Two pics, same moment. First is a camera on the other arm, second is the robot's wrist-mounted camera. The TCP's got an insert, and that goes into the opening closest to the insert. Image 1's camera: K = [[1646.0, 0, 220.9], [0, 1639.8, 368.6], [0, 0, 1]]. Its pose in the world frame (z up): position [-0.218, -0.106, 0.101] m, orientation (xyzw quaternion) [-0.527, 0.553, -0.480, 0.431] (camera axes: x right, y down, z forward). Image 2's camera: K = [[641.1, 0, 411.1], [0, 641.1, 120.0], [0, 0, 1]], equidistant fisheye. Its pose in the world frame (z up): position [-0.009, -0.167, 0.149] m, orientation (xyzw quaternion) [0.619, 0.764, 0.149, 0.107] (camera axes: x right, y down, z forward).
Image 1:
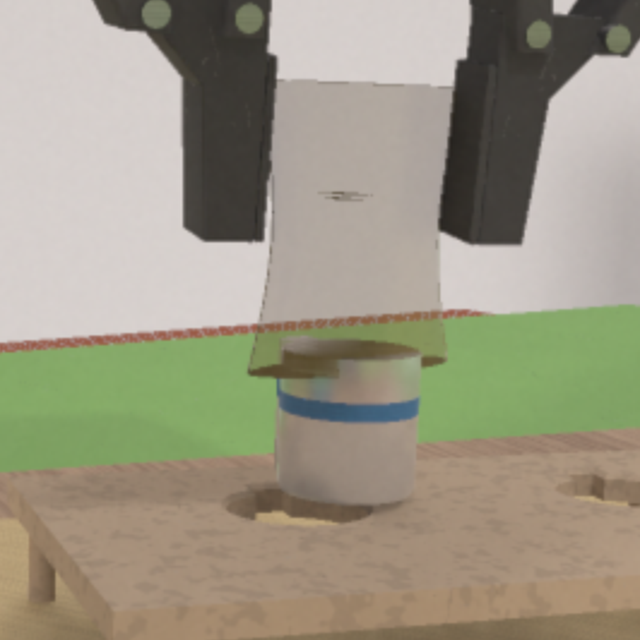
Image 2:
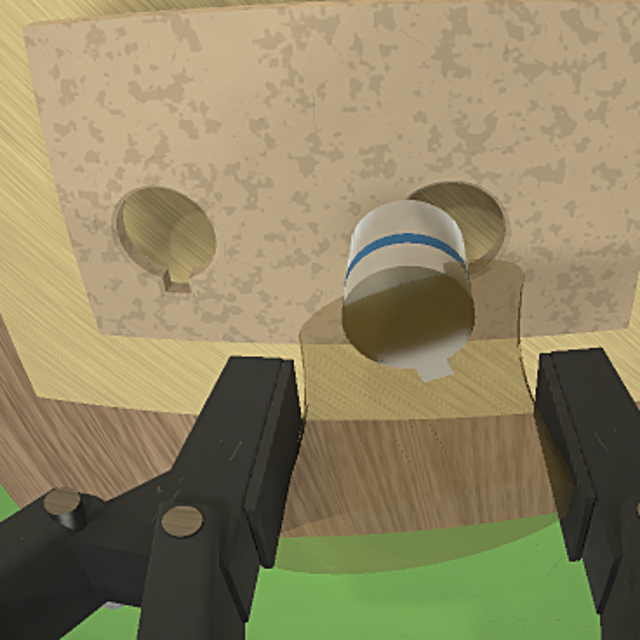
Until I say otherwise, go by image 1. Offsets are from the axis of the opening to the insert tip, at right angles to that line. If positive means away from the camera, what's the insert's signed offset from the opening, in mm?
+4.6 mm
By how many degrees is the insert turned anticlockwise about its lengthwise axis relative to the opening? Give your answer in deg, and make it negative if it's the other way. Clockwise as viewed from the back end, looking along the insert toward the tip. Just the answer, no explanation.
+20.3
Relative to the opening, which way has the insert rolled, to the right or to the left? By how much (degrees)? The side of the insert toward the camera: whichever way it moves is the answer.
right, 20.3 degrees
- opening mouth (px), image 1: [297, 505]
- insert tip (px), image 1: [345, 488]
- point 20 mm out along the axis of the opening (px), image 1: [301, 393]
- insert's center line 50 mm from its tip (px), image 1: [358, 206]
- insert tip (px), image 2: [407, 247]
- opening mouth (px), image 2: [450, 235]
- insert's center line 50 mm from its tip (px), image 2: [410, 421]
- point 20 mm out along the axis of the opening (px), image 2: [457, 289]
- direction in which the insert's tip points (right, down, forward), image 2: [-0.01, -0.36, 0.93]
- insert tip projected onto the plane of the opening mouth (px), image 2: [406, 241]
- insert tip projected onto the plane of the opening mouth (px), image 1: [344, 501]
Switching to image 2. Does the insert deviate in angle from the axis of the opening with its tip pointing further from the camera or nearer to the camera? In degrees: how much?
0.0 degrees
